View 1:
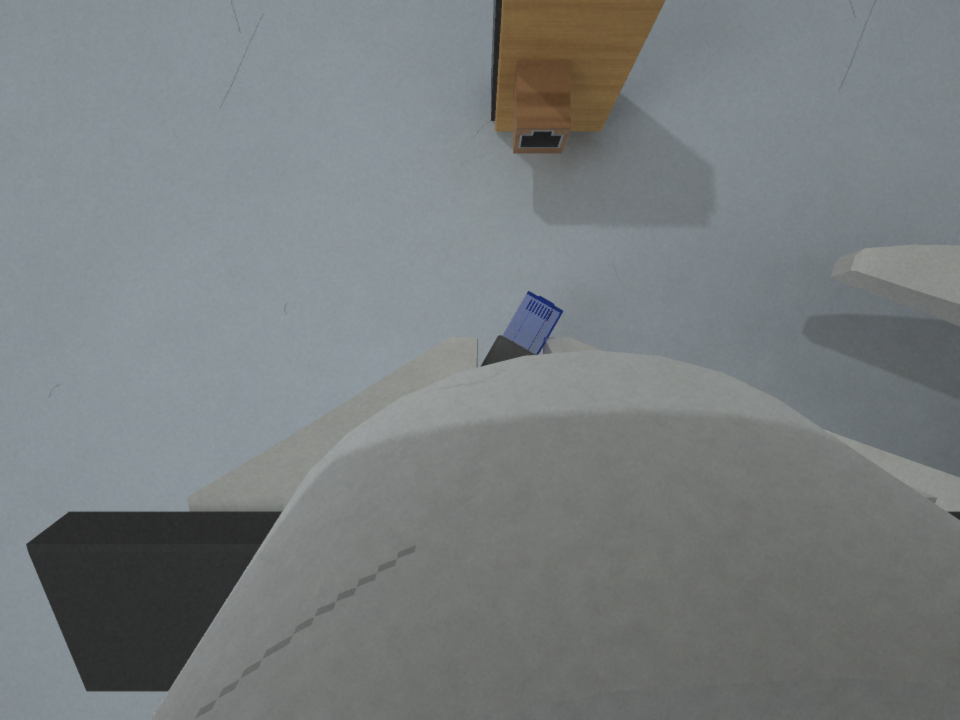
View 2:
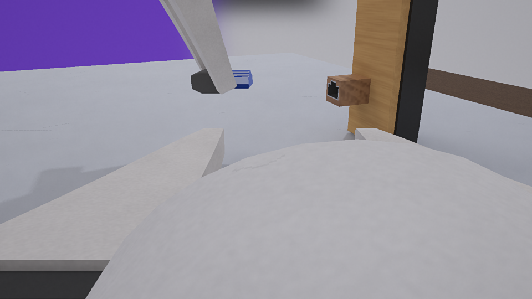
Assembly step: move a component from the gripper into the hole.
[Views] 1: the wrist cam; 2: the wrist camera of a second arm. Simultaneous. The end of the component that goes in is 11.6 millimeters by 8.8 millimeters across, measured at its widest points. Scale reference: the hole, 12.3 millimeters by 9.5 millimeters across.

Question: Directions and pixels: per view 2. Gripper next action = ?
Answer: Swing the component's rear end 4.8° toward the bottom of the picture and 29.6° nearer to the camera, pivoting on its tip. Move the component 11 mm toward the bottom of the picture and 2 mm further from the camera. Then guide it straight in.

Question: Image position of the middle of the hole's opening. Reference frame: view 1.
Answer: (540, 141)

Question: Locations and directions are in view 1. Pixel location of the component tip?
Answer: (544, 302)

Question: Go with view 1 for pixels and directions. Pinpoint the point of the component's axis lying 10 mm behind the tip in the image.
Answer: (527, 331)

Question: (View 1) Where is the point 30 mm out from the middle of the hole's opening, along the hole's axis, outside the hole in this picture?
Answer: (540, 234)

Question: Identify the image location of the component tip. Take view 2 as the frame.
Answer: (250, 80)

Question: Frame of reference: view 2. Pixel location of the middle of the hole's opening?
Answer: (333, 91)

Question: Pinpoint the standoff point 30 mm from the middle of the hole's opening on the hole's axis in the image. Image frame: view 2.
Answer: (288, 95)

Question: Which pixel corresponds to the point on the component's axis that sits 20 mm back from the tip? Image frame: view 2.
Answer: (216, 80)

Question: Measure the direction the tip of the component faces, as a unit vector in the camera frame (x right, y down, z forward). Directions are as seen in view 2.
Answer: [0.99, 0.02, -0.17]

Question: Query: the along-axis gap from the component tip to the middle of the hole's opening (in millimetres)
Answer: 53

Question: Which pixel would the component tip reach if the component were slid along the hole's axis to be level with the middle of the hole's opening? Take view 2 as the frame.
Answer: (333, 73)

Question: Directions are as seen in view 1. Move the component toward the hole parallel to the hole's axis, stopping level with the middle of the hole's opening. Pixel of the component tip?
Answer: (543, 121)
